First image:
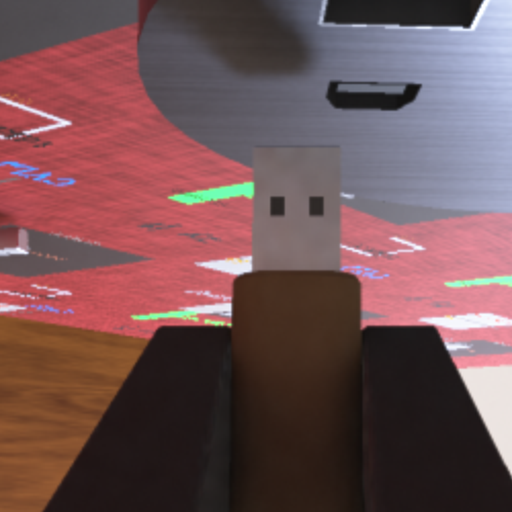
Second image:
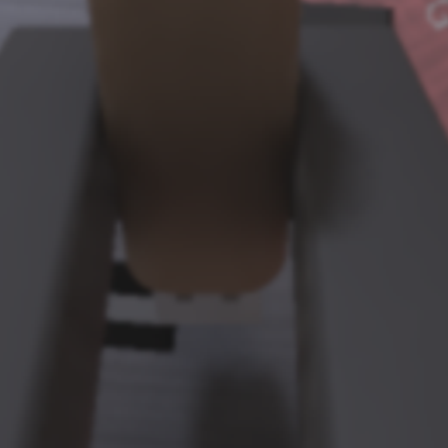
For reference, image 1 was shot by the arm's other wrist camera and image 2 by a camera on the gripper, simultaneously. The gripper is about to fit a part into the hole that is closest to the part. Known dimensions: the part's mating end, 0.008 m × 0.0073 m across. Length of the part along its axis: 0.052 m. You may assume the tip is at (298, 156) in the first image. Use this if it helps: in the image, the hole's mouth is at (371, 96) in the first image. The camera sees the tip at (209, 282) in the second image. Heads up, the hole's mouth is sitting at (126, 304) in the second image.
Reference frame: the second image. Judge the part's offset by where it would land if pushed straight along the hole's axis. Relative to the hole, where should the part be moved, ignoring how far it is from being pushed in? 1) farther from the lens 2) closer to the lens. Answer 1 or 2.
1

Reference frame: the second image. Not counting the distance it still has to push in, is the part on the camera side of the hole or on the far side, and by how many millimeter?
On the camera side, 1.4 mm.

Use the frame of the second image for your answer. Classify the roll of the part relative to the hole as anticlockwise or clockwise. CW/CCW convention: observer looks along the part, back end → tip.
anticlockwise
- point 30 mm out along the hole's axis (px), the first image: (373, 412)
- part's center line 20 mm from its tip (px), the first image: (297, 368)
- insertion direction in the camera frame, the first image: [0.00, -0.99, 0.15]
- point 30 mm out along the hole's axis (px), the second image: (98, 128)
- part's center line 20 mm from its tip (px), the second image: (204, 164)
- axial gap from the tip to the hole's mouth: 6.1 mm
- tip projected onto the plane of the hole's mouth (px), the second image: (211, 312)
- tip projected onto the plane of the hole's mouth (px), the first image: (298, 94)
